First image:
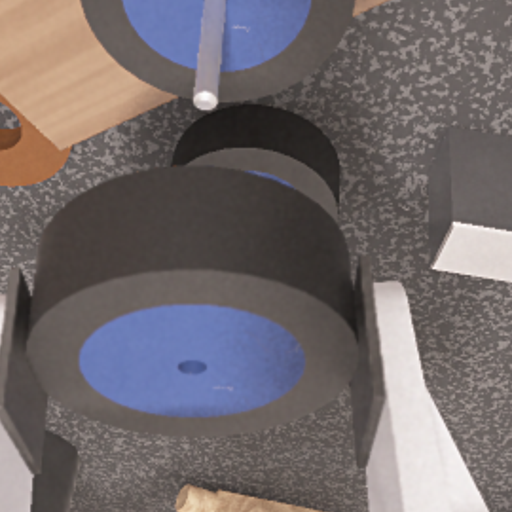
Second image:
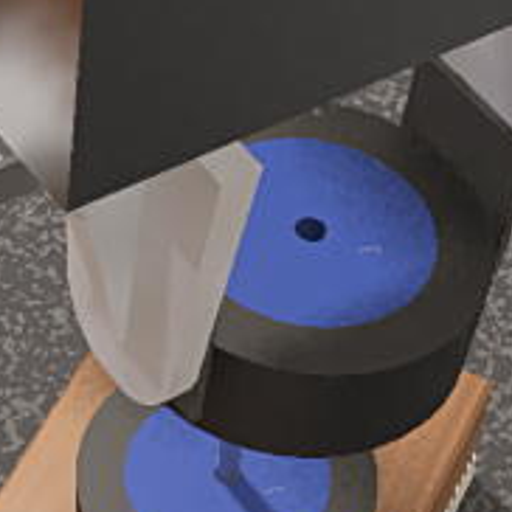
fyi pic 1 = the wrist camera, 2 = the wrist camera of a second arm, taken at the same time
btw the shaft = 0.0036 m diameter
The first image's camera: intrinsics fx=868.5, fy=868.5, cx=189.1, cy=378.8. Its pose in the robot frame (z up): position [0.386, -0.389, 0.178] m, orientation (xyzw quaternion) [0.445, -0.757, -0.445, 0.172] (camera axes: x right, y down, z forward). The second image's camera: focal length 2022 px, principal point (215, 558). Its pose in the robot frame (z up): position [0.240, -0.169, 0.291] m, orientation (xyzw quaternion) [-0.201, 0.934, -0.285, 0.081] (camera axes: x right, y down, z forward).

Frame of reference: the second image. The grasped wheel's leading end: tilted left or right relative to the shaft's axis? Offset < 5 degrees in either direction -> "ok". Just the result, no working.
ok
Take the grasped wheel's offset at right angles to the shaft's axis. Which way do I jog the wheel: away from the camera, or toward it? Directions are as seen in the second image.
away
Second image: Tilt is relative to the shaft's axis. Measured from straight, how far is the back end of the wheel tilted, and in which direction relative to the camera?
3°, away from the camera
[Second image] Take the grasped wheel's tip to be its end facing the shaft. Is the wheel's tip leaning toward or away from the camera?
It's leaning toward the camera.
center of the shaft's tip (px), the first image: (204, 105)
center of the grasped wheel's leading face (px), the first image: (193, 269)
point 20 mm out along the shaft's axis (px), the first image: (194, 209)
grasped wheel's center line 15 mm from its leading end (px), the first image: (192, 356)
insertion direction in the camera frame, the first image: [0.08, -0.88, 0.48]
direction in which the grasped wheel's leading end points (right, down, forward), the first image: [0.01, -0.88, 0.48]
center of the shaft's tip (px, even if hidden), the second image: (238, 374)
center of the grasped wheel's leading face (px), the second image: (291, 320)
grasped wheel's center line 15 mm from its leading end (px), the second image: (308, 239)
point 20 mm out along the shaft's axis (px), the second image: (248, 282)
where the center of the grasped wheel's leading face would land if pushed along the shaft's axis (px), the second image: (276, 425)
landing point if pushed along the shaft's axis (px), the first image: (204, 151)
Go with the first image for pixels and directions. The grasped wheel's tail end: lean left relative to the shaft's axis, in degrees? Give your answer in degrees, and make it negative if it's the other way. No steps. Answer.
-4
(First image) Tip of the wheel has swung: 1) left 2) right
1
